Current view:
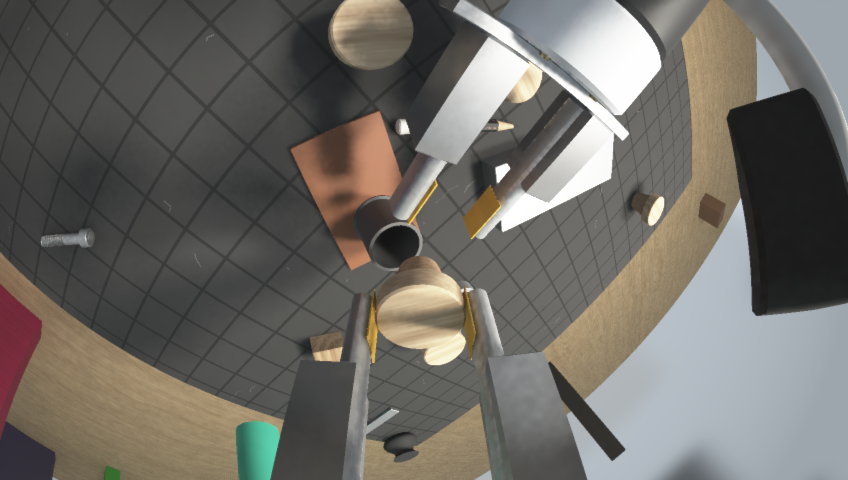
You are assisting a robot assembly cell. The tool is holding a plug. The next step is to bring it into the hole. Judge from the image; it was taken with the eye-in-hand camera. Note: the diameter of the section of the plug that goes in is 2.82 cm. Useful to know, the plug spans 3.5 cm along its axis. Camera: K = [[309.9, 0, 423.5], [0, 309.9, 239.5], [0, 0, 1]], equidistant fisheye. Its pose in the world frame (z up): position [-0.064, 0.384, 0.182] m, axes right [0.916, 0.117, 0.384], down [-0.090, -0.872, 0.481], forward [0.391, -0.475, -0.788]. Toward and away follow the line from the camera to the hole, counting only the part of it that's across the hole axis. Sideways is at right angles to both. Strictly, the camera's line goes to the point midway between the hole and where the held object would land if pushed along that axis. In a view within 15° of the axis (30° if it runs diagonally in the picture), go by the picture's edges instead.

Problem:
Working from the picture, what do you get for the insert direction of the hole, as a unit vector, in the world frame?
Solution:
[0.00, 0.00, -1.00]
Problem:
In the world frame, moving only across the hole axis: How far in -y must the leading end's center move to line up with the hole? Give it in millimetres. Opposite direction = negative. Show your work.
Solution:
Move right ≈ -2.7 mm, along [0.85, 0.53, 0.00]
Move away from the camera ≈ -3.3 mm, along [0.53, -0.85, 0.00]
y: -2.7 × 0.53 + -3.3 × -0.85 = 1.4 mm
Answer: -1.4
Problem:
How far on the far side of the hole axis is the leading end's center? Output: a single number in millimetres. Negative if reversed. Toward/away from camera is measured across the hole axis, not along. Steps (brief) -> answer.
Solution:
Leading end at (418, 273), hole at (396, 247)
Gap along the axis ≈ 24.8 mm
Pushed straight in, it lands at (402, 248)
Its miss has a component of 4.6 px away from the camera
Scale that way ≈ 1.4 px/mm
Offset = 4.6 / 1.4 = 3.3 mm
Answer: 3.3
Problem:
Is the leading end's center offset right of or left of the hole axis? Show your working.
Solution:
Leading end at (418, 273), hole at (396, 247)
Gap along the axis ≈ 24.8 mm
Pushed straight in, it lands at (402, 248)
Its miss has a component of 4.7 px right
Scale that way ≈ 1.74 px/mm
Offset = 4.7 / 1.74 = 2.7 mm
Answer: right
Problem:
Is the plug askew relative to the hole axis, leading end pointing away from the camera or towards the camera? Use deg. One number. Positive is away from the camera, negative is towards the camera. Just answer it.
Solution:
9
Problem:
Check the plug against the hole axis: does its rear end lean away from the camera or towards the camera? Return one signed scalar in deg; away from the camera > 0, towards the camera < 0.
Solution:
-9
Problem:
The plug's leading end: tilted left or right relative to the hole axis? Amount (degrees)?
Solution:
18° right
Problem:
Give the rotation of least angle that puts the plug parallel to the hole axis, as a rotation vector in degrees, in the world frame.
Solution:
[-2, 21, 0]
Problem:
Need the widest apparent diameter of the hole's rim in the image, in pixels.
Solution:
50
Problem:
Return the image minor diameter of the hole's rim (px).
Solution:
40
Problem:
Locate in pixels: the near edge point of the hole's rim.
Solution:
(385, 229)
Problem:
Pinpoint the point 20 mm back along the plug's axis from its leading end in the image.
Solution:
(419, 299)
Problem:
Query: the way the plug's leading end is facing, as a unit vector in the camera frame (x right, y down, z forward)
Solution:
[-0.03, -0.51, 0.86]
